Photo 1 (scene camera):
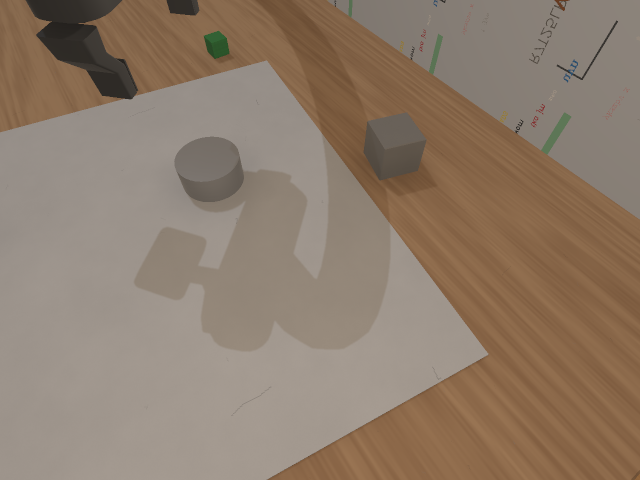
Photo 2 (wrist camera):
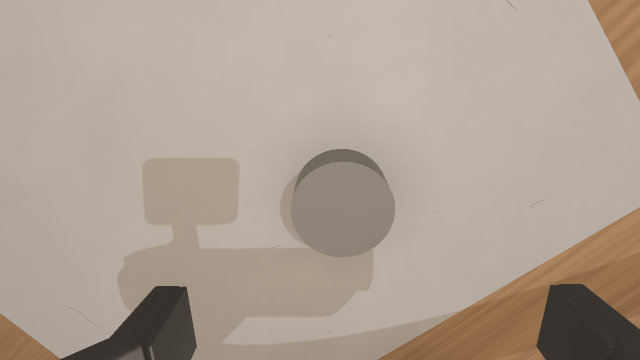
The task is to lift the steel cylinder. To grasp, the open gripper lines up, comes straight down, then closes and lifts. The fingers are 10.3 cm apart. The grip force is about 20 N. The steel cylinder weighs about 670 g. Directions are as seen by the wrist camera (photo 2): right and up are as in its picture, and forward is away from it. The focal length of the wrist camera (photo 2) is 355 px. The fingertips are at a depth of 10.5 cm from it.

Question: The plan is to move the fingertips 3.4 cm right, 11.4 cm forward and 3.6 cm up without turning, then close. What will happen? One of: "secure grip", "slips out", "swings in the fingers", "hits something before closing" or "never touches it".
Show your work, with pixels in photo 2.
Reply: Open fingertips: (312, 188) and (480, 186)
Their height above the table: 1.5 cm
Way in: a finger hits the steel cylinder at (310, 213).
Answer: hits something before closing
